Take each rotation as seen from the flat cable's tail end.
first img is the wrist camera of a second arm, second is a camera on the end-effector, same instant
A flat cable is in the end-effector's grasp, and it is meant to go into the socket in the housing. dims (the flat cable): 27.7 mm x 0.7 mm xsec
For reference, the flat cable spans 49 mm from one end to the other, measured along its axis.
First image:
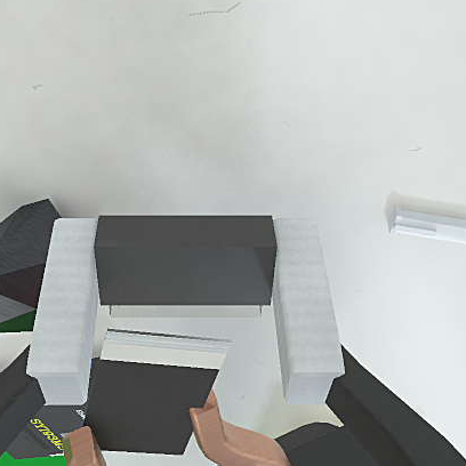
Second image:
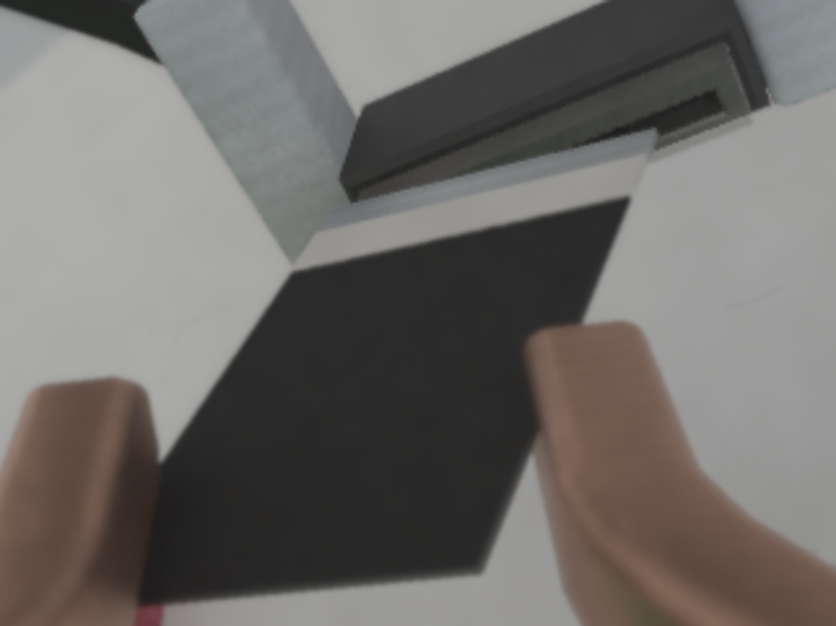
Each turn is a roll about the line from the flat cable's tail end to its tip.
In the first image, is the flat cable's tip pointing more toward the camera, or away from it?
Toward
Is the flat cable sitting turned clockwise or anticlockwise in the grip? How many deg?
18 degrees anticlockwise
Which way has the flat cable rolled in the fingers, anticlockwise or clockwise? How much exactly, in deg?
18 degrees anticlockwise
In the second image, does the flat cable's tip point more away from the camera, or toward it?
Away
